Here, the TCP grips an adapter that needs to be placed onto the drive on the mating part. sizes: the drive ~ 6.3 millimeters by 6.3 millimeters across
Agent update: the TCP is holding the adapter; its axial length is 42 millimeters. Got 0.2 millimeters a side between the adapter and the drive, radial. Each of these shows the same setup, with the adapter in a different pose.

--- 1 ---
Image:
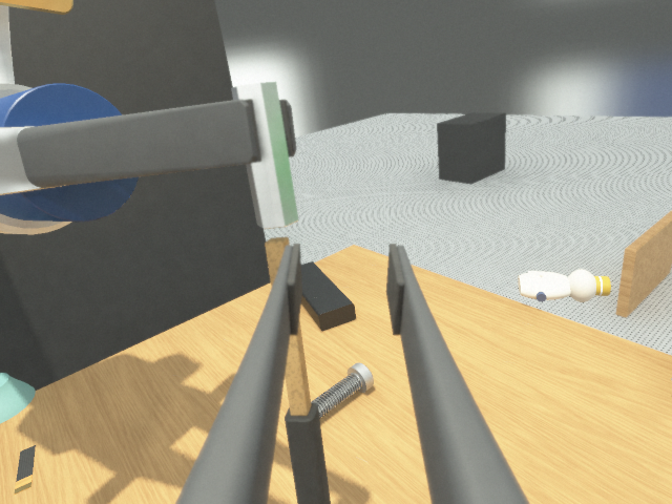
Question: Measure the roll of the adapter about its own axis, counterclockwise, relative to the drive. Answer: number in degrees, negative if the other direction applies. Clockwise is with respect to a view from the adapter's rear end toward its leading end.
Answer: -24
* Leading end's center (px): (278, 223)
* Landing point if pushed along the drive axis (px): (280, 239)
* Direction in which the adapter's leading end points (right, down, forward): [0.13, 0.94, 0.31]
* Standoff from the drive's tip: 5.2 mm

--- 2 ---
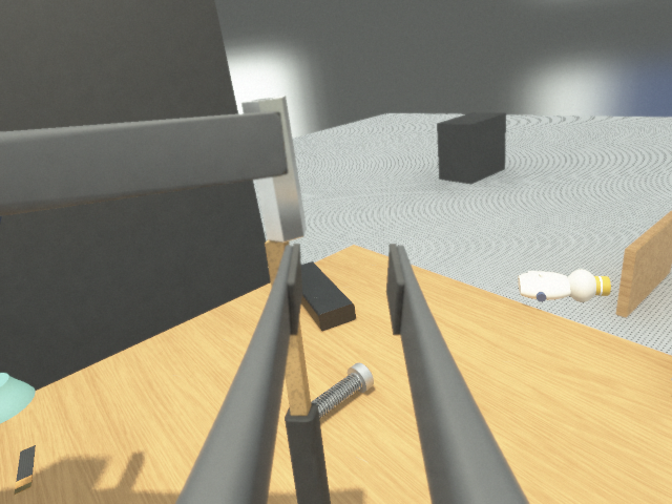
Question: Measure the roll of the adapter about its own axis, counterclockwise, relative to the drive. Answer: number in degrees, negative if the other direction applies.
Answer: 6
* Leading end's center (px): (287, 234)
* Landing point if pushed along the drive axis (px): (287, 238)
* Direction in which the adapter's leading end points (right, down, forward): [0.12, 0.92, 0.38]
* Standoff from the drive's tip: 1.1 mm

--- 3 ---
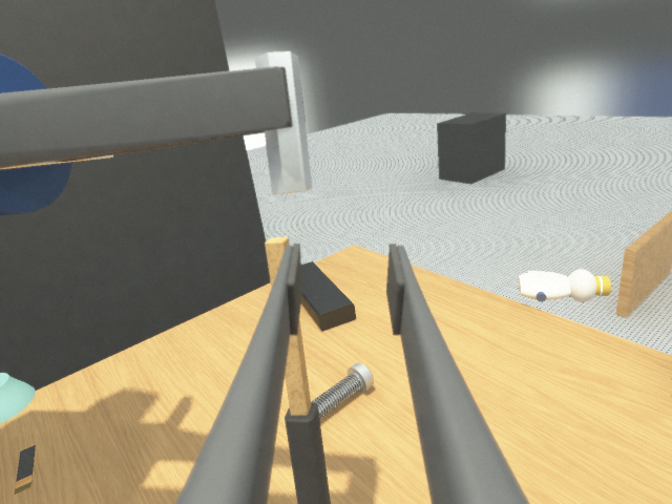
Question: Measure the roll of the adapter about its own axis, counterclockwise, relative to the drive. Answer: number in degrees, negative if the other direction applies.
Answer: -5
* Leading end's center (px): (292, 191)
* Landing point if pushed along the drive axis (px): (297, 232)
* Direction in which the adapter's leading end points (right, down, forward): [0.10, 0.98, 0.19]
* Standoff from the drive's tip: 14.0 mm

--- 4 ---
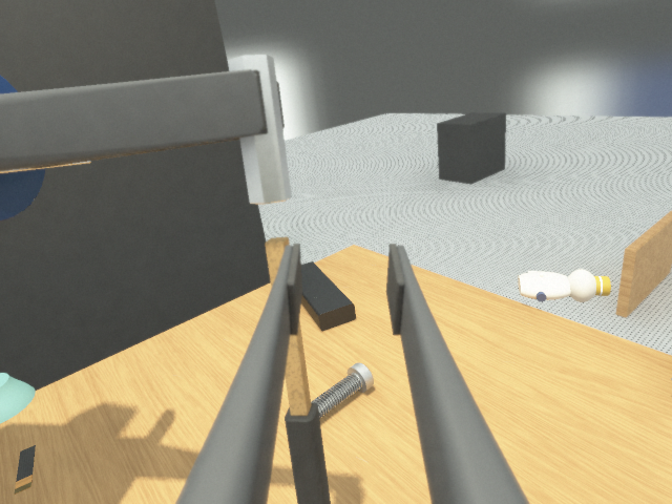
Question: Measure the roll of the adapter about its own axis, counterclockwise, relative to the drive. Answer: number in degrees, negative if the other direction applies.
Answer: 0
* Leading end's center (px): (271, 200)
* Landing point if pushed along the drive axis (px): (276, 239)
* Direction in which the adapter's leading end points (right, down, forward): [0.11, 0.96, 0.25]
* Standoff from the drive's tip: 12.7 mm

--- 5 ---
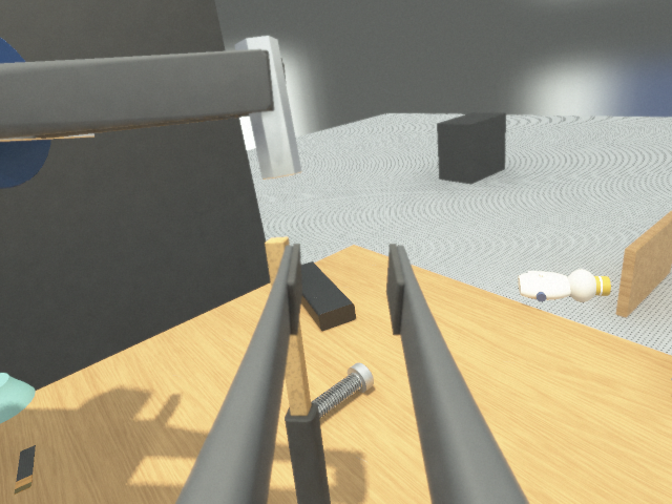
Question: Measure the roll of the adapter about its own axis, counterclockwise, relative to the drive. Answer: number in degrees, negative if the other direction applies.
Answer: -6
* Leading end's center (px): (282, 176)
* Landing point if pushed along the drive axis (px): (289, 232)
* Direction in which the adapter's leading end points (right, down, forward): [0.17, 0.96, 0.22]
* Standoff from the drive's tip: 19.3 mm

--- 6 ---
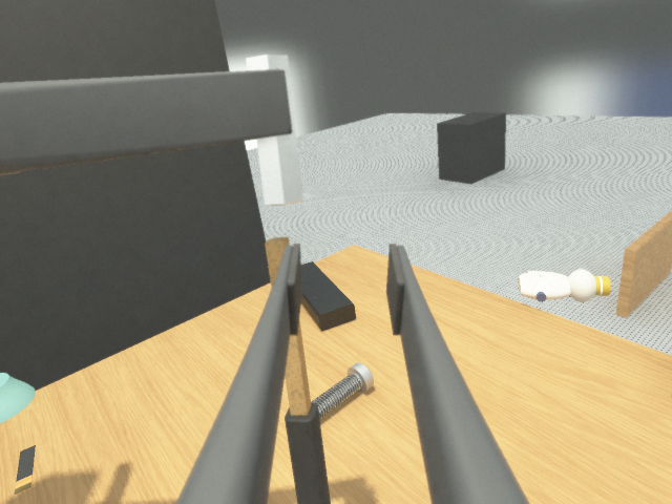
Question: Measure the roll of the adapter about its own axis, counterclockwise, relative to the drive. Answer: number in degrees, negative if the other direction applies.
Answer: 18
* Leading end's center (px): (283, 201)
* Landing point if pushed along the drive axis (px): (288, 238)
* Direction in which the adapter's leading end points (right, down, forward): [0.08, 0.96, 0.26]
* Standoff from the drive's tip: 12.0 mm

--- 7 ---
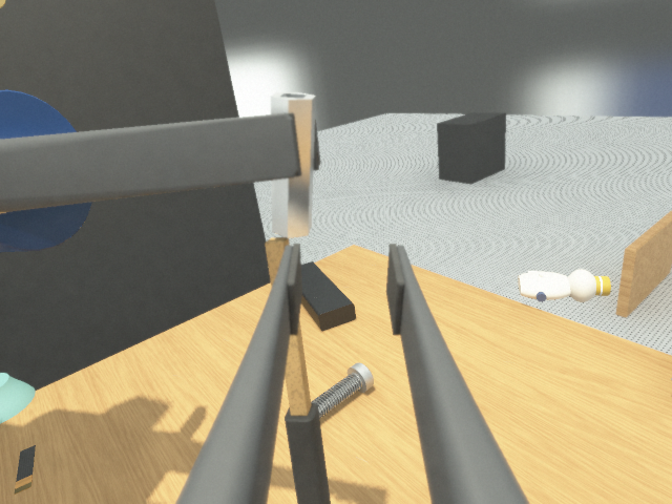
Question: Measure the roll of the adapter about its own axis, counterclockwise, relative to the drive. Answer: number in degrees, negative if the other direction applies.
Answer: 3
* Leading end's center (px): (292, 229)
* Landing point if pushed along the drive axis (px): (292, 236)
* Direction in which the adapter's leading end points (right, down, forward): [-0.05, 0.89, 0.46]
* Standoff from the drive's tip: 2.1 mm

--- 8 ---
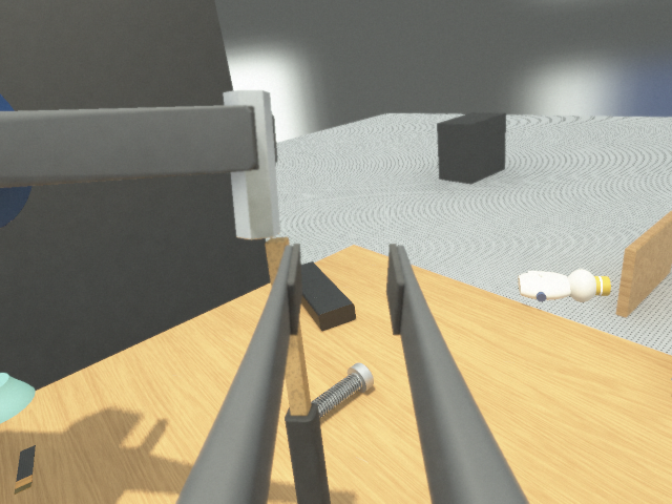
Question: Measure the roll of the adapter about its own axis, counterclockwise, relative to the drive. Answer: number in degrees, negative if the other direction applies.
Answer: 0
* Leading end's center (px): (259, 235)
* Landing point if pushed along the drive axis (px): (260, 245)
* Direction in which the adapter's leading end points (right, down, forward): [0.04, 0.97, 0.22]
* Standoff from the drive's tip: 3.1 mm
